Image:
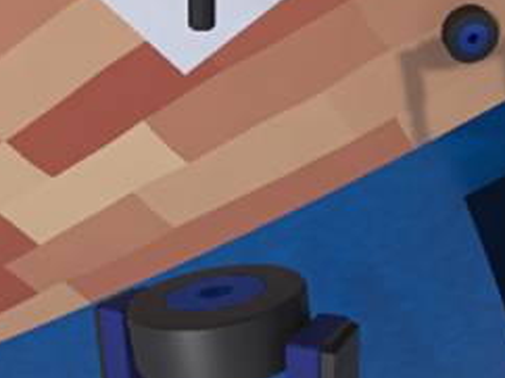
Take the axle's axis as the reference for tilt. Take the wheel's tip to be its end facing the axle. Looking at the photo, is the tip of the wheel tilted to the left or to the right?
To the left.
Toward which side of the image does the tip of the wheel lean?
Left
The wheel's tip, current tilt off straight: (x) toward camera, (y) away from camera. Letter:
x
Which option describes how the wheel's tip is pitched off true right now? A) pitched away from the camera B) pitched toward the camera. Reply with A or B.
B
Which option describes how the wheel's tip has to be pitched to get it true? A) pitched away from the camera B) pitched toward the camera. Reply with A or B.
A
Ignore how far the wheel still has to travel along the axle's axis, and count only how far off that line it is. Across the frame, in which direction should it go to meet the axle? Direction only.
left
